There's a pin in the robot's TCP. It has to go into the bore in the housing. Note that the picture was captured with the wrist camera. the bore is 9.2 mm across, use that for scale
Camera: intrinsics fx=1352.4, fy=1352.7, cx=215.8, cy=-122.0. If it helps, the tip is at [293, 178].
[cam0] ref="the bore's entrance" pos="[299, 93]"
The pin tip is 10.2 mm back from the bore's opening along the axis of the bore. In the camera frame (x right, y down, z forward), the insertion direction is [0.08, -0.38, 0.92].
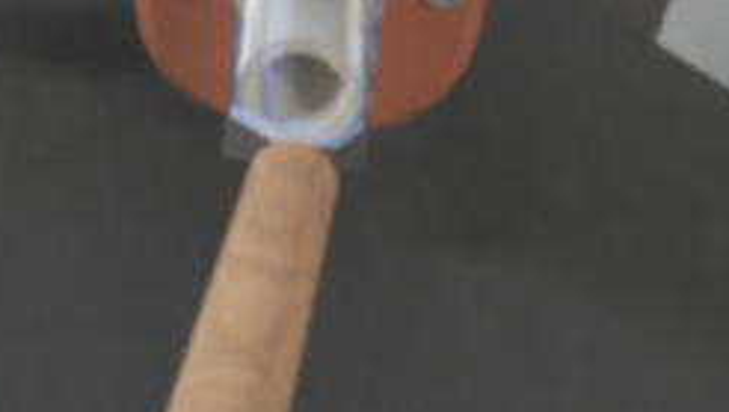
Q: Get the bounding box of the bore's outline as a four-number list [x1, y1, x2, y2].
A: [254, 53, 345, 132]

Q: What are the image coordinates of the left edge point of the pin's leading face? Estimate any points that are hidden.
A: [250, 172]

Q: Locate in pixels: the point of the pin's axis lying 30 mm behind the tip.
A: [234, 390]

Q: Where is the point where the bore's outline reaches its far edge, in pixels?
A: [297, 132]

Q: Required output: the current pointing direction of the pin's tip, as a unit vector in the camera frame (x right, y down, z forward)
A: [0.20, -0.32, 0.93]

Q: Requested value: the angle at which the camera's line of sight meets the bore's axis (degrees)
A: 31°

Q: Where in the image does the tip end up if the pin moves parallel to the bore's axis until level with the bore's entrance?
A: [296, 119]

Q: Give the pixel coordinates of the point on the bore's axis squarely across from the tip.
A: [296, 150]

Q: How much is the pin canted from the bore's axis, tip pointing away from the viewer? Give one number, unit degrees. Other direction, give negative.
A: 3

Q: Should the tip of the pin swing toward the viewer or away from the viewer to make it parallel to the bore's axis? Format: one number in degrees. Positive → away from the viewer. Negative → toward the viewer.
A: -3

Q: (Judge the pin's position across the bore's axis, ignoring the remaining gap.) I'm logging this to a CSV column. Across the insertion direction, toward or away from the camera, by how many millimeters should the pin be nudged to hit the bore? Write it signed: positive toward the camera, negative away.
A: 3.1

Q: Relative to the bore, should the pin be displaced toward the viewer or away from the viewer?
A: Toward the viewer

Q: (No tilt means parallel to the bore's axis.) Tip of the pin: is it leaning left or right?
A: Right.

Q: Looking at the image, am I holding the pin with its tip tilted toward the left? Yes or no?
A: No
